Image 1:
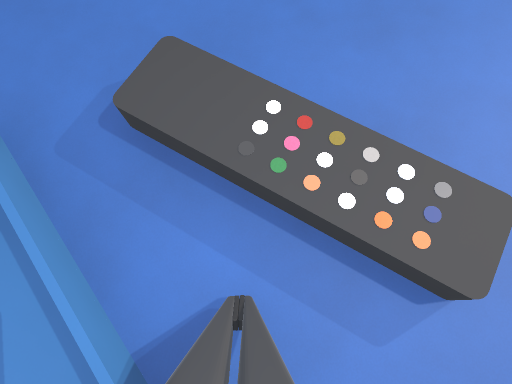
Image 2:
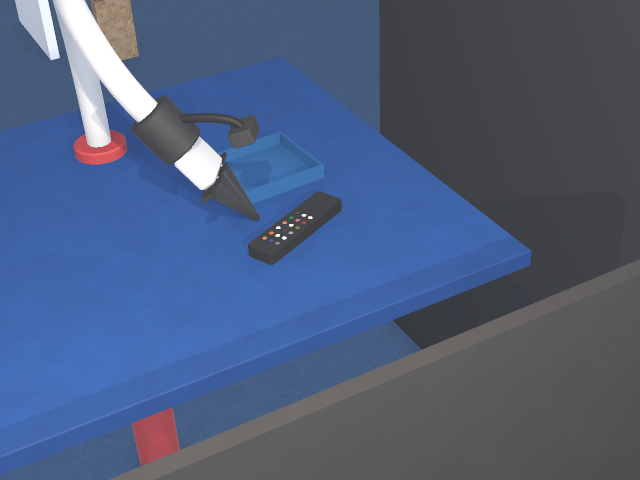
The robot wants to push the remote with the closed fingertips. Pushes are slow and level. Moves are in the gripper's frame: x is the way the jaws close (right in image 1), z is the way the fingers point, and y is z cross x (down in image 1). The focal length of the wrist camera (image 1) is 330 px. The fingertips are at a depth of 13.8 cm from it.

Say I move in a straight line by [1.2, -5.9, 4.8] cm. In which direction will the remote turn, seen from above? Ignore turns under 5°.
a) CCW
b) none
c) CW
c

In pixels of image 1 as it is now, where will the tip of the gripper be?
[266, 136]

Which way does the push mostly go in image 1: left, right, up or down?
up

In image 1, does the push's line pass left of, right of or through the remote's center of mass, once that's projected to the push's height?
Left of it
